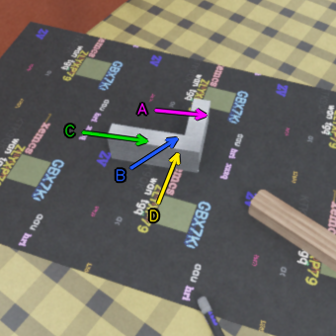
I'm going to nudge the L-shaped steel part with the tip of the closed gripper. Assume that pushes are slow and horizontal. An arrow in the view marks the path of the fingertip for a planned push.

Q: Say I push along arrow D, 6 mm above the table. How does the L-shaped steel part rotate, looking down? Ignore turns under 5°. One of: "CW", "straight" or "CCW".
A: CCW
